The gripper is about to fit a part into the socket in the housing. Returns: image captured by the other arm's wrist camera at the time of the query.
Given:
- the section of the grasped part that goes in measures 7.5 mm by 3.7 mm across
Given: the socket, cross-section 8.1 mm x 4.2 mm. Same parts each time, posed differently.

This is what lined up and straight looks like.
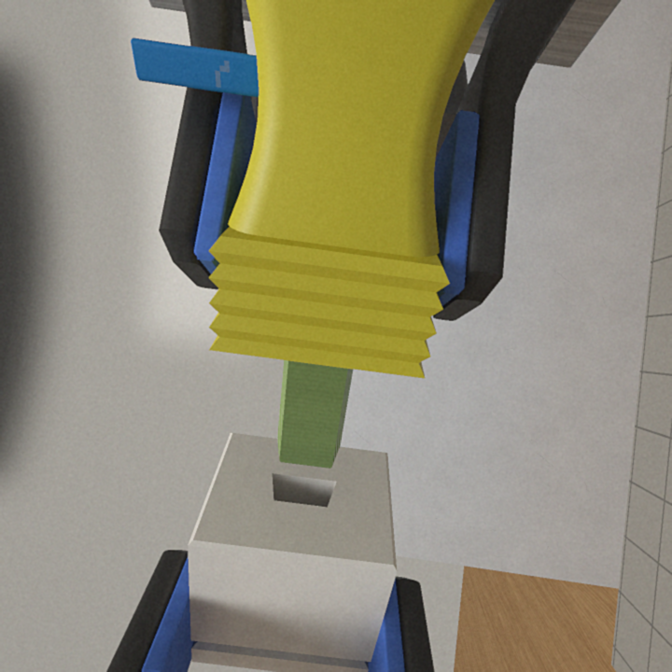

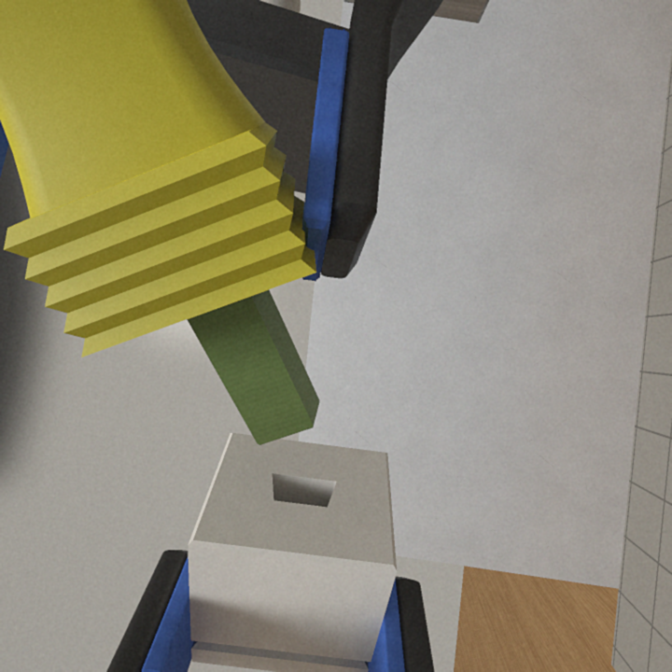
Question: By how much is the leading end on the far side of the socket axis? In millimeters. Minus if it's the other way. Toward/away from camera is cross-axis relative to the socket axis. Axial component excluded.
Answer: -3
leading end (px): (286,425)

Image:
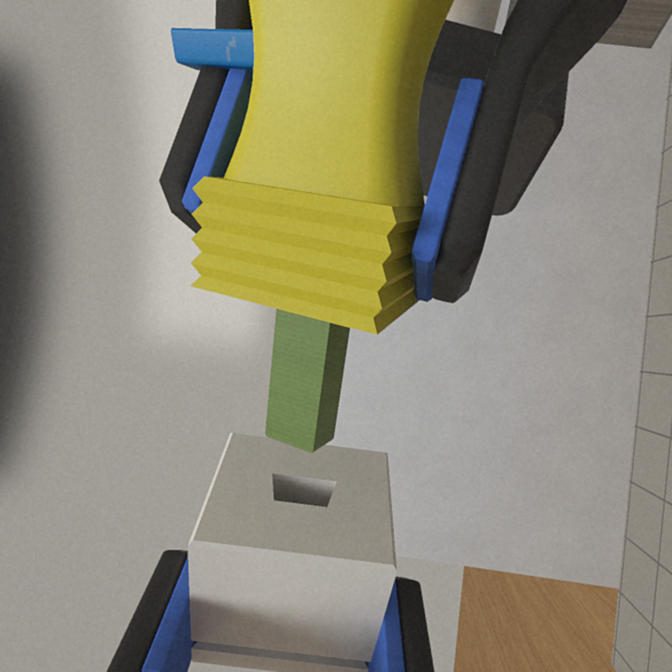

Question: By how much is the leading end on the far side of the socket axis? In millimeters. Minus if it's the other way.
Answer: 0
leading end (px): (296,437)

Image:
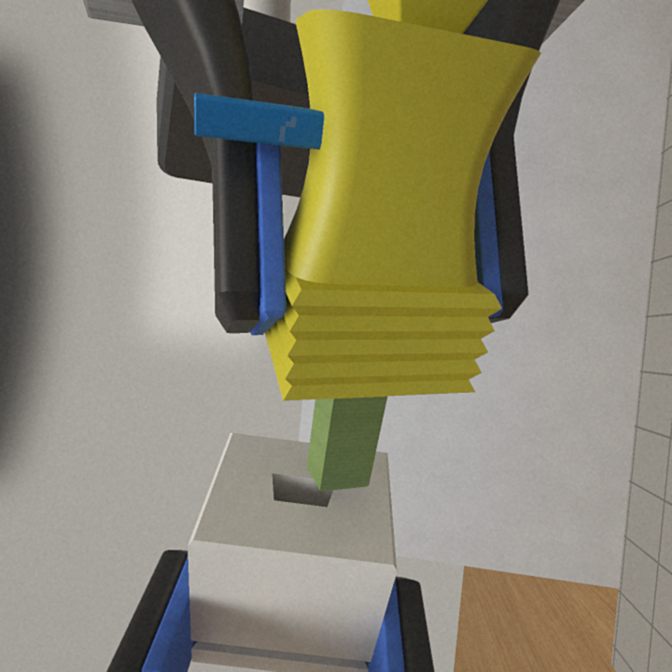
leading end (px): (340,477)
